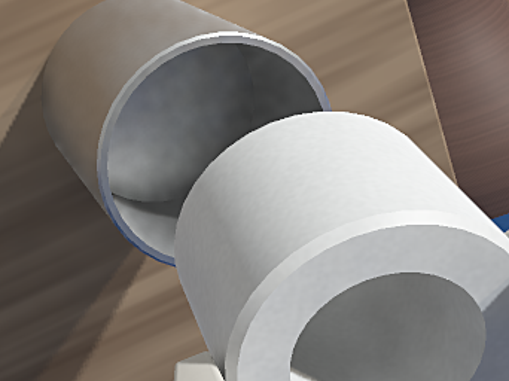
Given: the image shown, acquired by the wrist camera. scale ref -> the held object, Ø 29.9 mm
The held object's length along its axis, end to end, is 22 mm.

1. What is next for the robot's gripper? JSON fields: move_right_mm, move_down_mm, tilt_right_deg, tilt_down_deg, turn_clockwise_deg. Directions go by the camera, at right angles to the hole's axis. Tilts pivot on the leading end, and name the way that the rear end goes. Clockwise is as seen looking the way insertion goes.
{"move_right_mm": -0.4, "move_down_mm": -1.1, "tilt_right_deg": 5, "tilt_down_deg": -10, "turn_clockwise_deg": 0}
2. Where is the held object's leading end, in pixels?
(306, 233)
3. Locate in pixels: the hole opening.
(218, 156)
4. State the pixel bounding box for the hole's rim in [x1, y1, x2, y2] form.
[107, 42, 326, 262]
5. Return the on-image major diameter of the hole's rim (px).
231
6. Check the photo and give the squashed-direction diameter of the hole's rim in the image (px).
206
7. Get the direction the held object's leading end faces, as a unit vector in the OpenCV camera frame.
[-0.07, -0.44, 0.90]
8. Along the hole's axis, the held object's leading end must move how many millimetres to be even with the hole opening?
26.2 mm
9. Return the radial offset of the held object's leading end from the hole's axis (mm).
1.2
